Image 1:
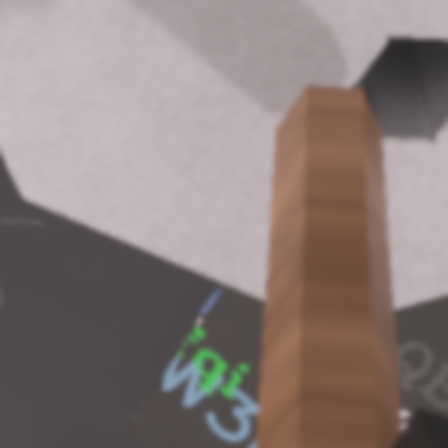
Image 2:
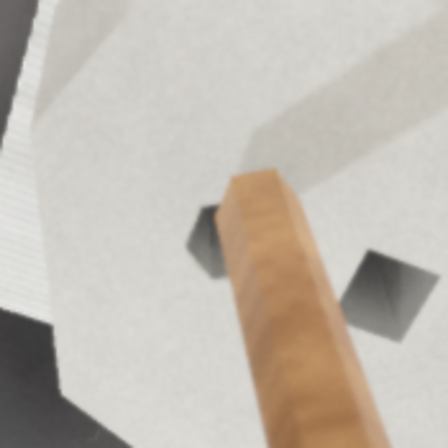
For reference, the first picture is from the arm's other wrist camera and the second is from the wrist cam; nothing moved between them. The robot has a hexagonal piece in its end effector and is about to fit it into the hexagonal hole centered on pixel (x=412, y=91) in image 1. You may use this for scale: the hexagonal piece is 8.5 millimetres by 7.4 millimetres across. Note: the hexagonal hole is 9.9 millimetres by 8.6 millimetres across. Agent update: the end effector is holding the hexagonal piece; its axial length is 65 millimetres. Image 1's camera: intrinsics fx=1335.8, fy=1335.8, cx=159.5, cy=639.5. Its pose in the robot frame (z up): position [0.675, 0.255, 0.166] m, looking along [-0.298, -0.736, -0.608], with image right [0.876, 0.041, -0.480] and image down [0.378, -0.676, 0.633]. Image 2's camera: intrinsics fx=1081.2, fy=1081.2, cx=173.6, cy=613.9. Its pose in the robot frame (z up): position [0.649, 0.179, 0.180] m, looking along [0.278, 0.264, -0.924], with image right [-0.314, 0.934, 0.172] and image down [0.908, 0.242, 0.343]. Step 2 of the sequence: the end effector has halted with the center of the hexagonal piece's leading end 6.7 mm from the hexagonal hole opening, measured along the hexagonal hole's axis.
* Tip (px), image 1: (328, 131)
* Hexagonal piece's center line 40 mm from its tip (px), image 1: (329, 428)
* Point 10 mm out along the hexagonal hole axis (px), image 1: (426, 149)
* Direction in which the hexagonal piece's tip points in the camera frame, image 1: [0.09, -0.71, 0.70]
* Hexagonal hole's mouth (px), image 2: (230, 241)
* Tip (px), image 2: (257, 207)
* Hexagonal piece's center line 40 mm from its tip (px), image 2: (324, 435)
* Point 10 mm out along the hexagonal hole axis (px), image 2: (234, 289)
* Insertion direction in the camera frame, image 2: [-0.01, -0.72, 0.69]
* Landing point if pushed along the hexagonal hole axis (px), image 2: (253, 177)
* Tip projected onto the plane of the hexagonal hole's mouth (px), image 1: (323, 93)

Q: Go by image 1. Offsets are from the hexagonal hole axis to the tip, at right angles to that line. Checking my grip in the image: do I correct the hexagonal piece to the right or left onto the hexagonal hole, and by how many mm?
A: Right, 7.1 mm

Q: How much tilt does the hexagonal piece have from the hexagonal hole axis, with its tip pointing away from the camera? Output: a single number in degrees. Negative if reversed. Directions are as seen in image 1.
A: 3

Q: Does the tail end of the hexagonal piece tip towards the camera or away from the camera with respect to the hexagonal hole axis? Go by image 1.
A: Towards

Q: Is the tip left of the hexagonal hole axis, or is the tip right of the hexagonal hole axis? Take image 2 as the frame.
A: Right

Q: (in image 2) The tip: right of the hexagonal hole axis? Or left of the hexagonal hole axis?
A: Right
